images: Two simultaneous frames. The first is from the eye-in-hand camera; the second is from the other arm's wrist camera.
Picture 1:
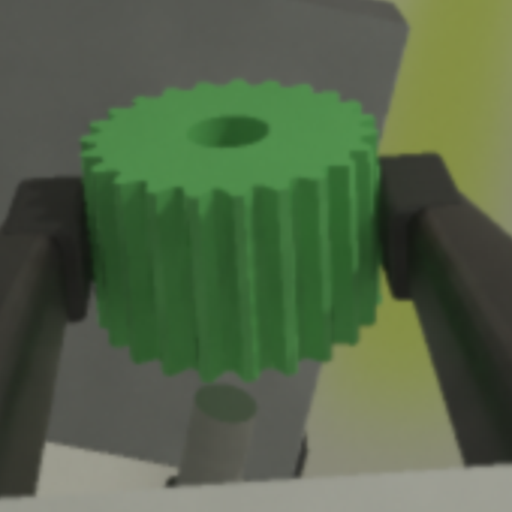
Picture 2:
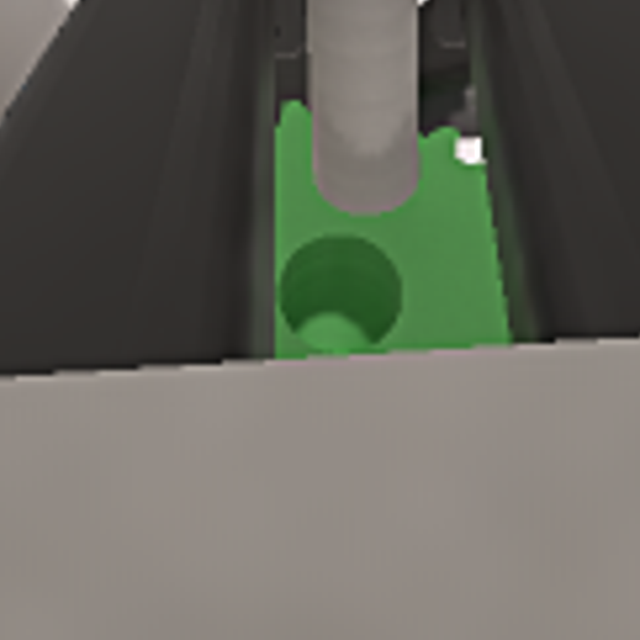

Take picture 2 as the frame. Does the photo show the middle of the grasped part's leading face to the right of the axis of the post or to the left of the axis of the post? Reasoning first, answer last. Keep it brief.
Leading end at [340, 292], post at [366, 173]
Gap along the axis ≈ 13.6 mm
Pushed straight on, it lands at [335, 170]
Its miss has a component of 30.4 px left
Scale that way ≈ 12.96 px/mm
Offset = 30.4 / 12.96 = 2.3 mm
Answer: left
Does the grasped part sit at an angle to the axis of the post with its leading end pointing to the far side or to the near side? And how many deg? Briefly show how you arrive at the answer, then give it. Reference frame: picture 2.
Leading end at [340, 292]
10 mm back along its center line: [338, 349]
If it were straight, that would be at [343, 376]
The difference has a component of 24.7 px to the far side
At about 10.08 px/mm, that's 24.7 / 10.08 = 2.5 mm
Its rear end leans asin(2.5 / 10) = 14° that way, so its leading end points to the near side
Answer: near side, 14°
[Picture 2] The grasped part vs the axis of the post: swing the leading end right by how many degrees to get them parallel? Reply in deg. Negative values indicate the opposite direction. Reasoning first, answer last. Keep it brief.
Leading end at [340, 292]
10 mm back along its center line: [338, 349]
If it were straight, that would be at [343, 376]
The difference has a component of 4.6 px left
At about 11.99 px/mm, that's 4.6 / 11.99 = 0.4 mm
Its rear end leans asin(0.4 / 10) = 2° that way, so its leading end points right
Answer: -2
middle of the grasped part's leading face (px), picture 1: [239, 298]
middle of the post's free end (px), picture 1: [225, 402]
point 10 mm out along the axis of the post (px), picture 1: [240, 334]
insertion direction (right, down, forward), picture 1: [-0.19, 0.94, 0.28]
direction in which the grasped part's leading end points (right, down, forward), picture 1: [0.06, 0.95, 0.30]
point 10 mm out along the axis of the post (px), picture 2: [369, 264]
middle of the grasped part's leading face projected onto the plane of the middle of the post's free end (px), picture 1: [218, 391]
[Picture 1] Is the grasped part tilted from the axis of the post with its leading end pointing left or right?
right
